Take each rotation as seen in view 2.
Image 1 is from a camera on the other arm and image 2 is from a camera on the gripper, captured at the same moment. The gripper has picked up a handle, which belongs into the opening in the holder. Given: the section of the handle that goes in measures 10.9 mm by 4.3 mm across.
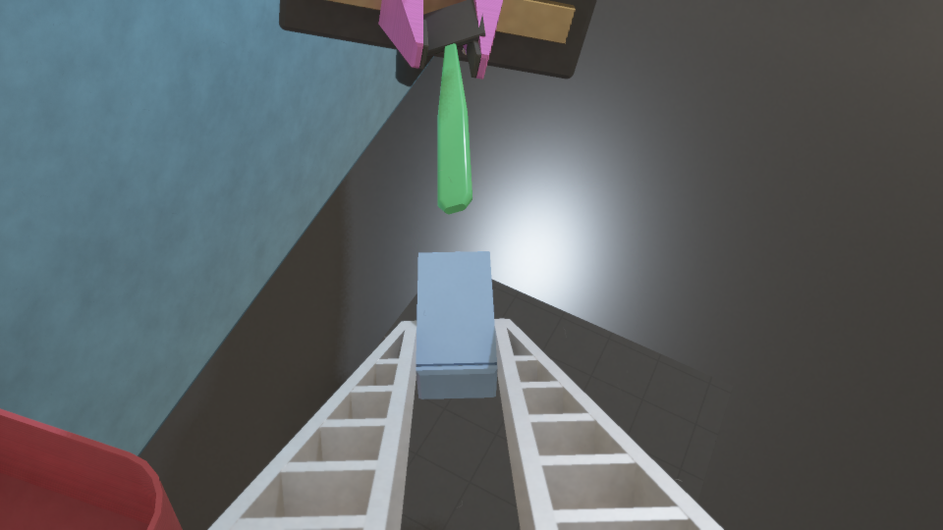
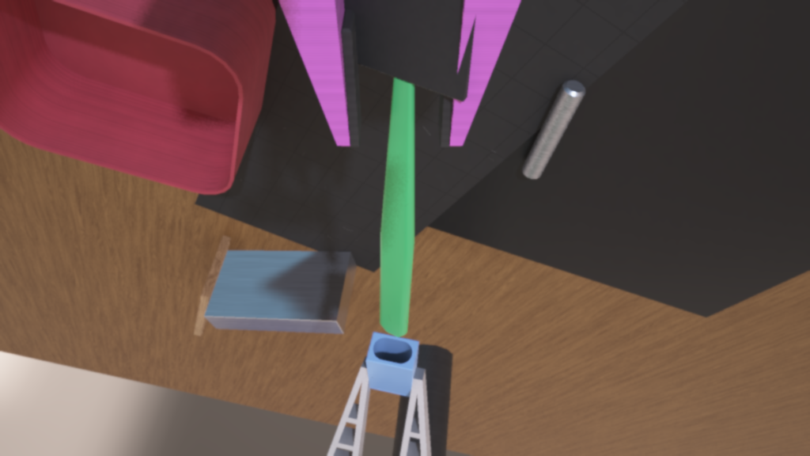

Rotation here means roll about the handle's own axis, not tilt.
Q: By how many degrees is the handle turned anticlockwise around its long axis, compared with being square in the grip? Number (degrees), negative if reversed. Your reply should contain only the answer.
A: -30
